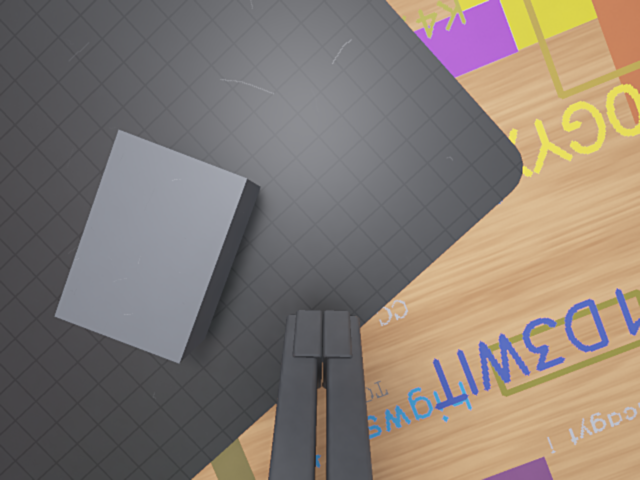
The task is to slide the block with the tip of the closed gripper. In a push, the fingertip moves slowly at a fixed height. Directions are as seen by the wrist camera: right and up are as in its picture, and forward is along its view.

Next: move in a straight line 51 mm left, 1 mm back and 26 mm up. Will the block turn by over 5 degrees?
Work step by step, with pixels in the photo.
The push goes from [322, 328] to [190, 260].
In the photo, it goes mostly left.
The center of mass is at [166, 246].
The push's line passes through the center of mass.
Pushing left, through the center of mass, slides it with almost no turn.
Answer: No.

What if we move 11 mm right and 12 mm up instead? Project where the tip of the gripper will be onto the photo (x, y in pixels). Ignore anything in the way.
[351, 298]

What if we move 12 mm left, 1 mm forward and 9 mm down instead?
[291, 349]
